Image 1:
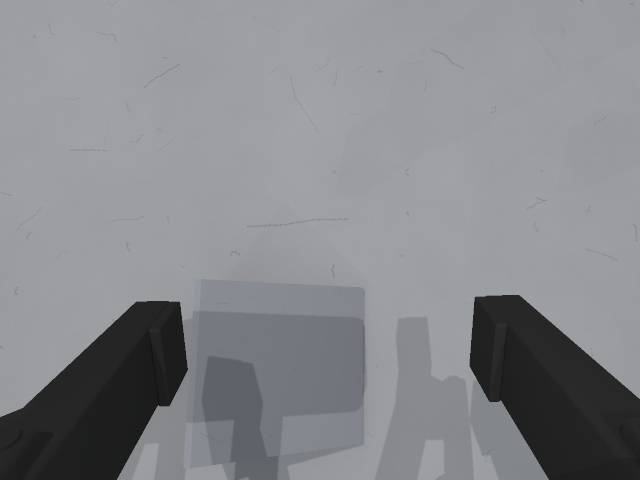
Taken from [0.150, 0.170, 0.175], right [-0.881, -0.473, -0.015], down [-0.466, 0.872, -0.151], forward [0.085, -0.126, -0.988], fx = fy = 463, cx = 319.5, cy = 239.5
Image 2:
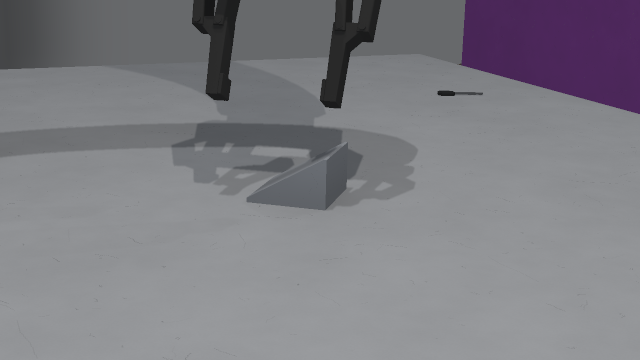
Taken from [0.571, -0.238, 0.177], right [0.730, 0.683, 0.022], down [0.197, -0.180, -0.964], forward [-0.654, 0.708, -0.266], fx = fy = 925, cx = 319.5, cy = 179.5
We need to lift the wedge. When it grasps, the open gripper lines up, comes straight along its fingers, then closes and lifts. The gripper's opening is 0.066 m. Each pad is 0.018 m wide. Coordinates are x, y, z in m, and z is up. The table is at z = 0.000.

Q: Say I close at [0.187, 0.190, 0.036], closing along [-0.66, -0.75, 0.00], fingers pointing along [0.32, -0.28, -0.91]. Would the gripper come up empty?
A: Yes
